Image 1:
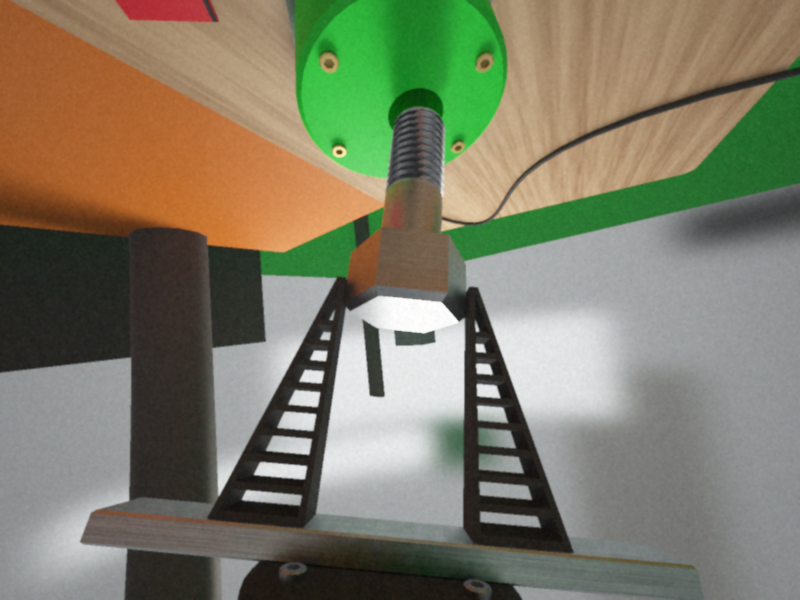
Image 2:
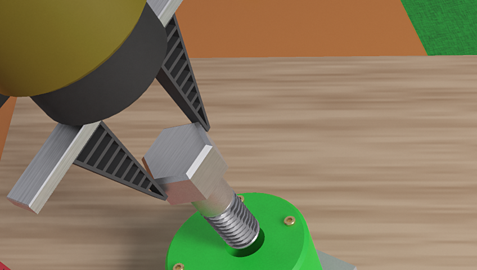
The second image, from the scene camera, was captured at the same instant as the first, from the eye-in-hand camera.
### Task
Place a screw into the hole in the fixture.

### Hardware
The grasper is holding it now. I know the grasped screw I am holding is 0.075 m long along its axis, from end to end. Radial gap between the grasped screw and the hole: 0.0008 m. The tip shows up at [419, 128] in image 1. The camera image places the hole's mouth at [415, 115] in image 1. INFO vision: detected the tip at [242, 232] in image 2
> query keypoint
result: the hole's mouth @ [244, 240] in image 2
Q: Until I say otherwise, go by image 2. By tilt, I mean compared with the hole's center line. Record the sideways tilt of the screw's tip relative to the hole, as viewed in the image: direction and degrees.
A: Right, 10°
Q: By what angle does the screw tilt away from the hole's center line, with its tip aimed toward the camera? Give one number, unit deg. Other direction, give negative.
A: -6
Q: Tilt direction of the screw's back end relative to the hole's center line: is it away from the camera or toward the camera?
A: Toward
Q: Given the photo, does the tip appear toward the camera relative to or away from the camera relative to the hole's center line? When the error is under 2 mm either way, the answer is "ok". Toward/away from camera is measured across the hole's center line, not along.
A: ok
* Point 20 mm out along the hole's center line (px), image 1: [424, 155]
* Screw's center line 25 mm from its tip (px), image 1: [415, 180]
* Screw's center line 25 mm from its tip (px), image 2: [222, 208]
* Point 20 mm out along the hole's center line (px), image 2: [233, 215]
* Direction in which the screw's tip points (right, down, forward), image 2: [0.41, 0.57, 0.72]
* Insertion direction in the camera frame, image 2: [0.28, 0.71, 0.64]
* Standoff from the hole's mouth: 6 mm
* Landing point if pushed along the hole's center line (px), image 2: [246, 240]
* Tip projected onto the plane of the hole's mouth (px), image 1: [416, 116]
